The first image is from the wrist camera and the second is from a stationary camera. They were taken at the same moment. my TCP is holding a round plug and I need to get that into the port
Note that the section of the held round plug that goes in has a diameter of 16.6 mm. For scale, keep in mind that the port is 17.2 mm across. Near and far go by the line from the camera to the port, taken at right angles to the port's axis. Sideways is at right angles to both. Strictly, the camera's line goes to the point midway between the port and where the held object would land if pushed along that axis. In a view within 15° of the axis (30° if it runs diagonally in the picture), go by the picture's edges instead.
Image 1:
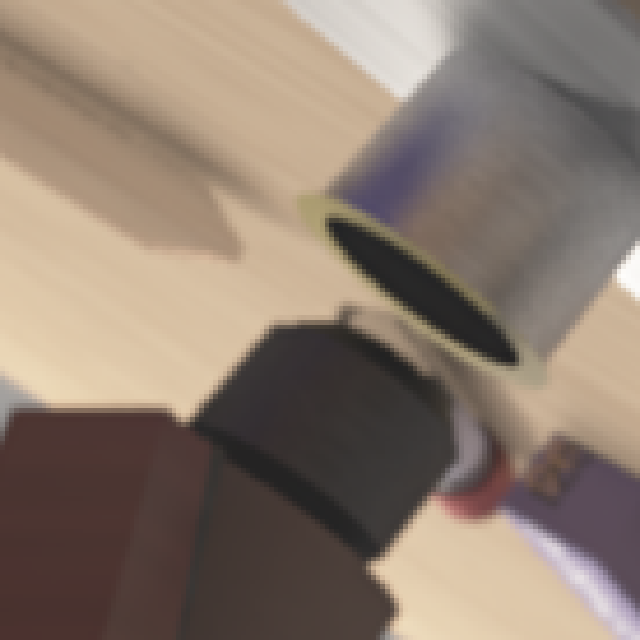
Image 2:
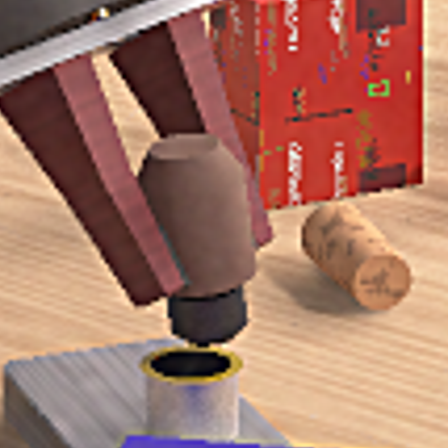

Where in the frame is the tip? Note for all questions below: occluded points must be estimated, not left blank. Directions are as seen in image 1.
[385, 370]
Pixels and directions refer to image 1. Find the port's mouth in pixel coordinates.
[423, 294]
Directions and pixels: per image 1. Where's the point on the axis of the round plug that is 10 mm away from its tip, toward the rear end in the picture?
[297, 477]
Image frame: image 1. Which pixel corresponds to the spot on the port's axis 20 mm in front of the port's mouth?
[233, 519]
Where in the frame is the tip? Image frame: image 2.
[210, 335]
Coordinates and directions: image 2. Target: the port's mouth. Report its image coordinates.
[191, 364]
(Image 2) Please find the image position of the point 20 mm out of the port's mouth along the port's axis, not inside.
[189, 275]
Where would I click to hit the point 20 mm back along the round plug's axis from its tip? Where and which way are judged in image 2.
[198, 248]
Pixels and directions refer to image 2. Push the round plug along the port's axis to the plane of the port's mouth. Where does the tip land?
[211, 357]
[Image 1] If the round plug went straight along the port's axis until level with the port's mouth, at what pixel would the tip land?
[429, 318]
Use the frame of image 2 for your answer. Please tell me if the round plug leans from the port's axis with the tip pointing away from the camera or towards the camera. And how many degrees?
2 degrees away
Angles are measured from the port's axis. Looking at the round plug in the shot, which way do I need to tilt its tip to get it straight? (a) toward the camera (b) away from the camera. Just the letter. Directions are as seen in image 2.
a
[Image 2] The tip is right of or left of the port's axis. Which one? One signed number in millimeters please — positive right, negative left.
4.3
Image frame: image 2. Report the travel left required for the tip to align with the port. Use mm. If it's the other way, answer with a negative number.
4.3
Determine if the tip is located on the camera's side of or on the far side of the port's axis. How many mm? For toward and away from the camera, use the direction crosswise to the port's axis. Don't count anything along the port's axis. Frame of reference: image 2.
3.7 mm to the far side
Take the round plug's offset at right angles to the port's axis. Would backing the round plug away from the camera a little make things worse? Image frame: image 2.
Yes
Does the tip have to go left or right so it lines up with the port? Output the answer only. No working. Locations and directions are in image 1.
Left
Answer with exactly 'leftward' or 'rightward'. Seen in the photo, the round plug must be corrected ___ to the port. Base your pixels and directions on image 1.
leftward
